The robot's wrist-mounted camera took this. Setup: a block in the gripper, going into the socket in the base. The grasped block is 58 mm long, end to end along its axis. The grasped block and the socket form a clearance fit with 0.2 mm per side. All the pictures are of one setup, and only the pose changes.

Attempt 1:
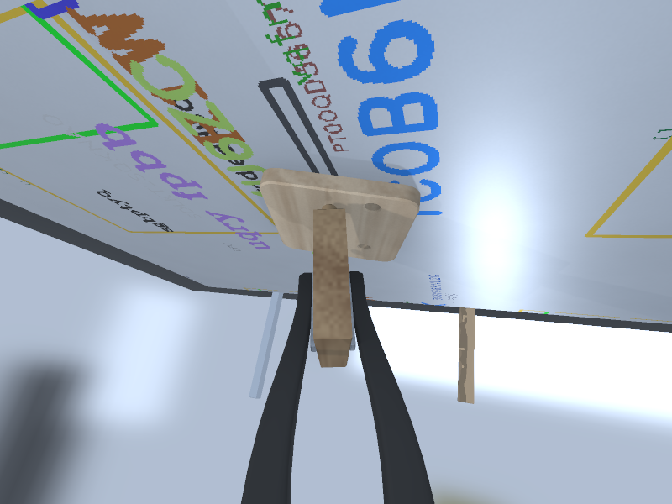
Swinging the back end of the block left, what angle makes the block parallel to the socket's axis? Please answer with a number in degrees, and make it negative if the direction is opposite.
10
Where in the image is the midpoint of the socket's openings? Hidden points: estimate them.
(367, 230)
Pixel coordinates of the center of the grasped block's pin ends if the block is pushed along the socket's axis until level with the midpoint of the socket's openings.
(331, 225)

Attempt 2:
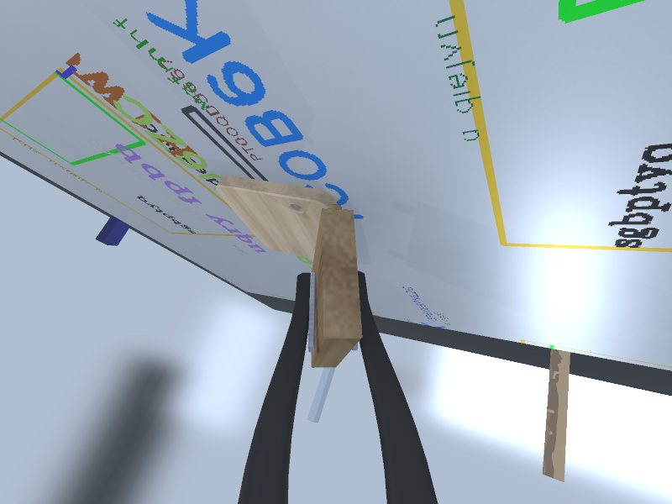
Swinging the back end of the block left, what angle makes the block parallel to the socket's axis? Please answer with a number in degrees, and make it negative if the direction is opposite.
19
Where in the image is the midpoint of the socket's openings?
(309, 231)
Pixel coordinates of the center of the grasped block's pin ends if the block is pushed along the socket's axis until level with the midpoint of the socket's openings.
(334, 219)

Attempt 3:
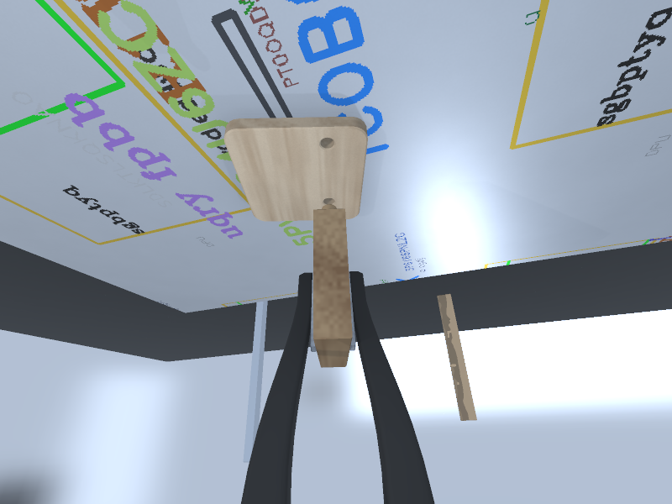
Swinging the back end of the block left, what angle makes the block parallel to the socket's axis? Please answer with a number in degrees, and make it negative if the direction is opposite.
0
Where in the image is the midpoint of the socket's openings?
(328, 176)
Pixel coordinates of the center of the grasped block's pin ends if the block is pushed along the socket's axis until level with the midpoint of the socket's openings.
(328, 176)

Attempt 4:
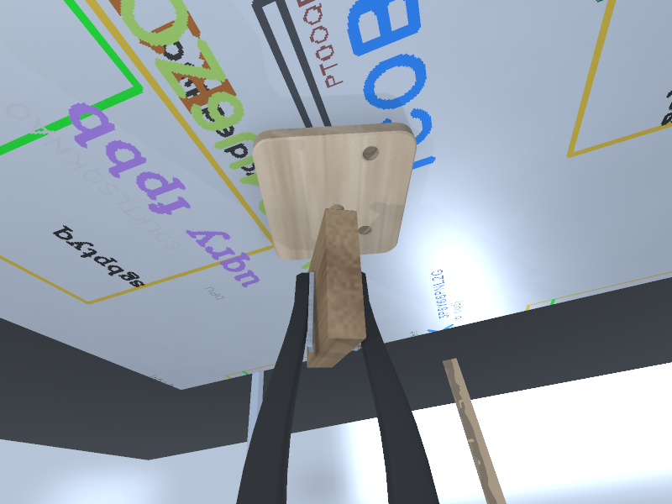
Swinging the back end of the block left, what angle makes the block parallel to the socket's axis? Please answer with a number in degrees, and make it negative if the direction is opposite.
-5
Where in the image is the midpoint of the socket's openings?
(367, 197)
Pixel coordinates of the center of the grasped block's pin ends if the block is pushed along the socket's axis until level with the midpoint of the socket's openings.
(326, 223)

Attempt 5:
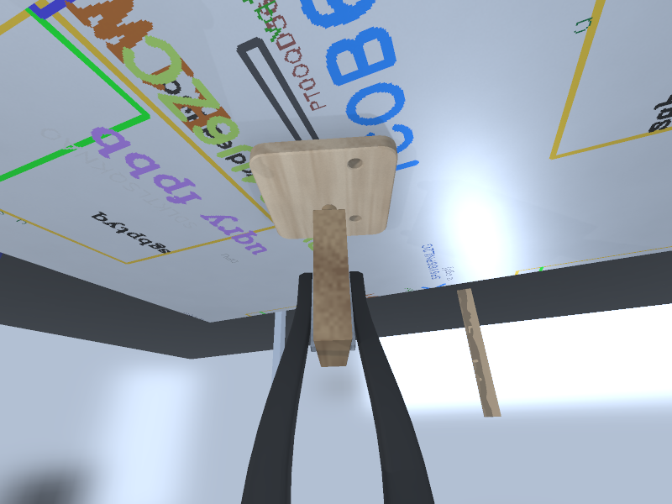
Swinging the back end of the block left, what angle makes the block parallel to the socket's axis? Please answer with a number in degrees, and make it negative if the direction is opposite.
0
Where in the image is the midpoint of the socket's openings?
(355, 195)
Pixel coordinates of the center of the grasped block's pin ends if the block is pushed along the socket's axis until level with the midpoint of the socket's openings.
(328, 195)

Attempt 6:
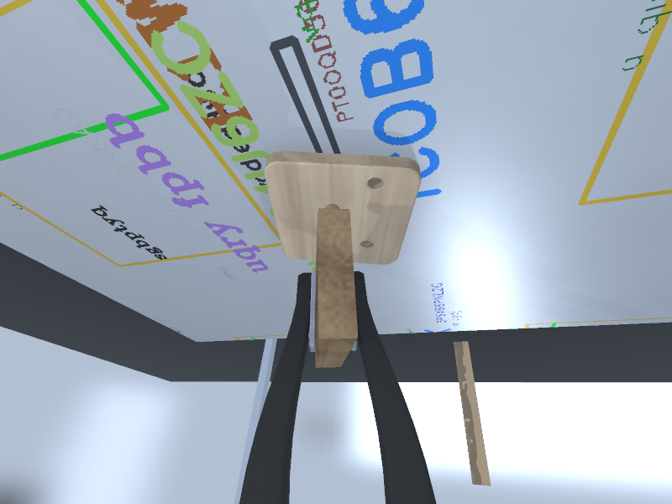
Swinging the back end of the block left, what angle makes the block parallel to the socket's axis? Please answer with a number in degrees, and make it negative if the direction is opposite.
6
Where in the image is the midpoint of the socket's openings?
(370, 218)
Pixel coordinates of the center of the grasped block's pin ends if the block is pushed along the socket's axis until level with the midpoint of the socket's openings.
(330, 220)

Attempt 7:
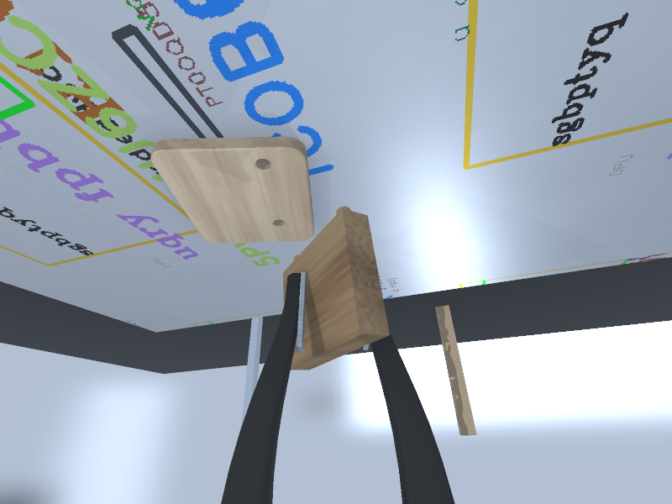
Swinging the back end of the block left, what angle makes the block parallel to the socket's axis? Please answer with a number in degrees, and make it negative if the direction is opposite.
4
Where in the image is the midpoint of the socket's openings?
(272, 198)
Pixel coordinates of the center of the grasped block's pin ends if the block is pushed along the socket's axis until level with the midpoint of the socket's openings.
(318, 201)

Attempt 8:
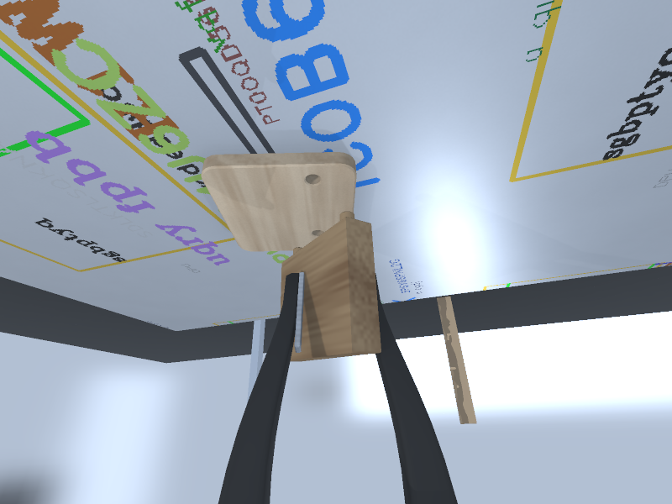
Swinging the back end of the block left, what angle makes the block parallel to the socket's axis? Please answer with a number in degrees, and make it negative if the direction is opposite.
0
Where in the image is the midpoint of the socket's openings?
(315, 210)
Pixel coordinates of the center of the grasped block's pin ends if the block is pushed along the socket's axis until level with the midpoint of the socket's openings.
(319, 207)
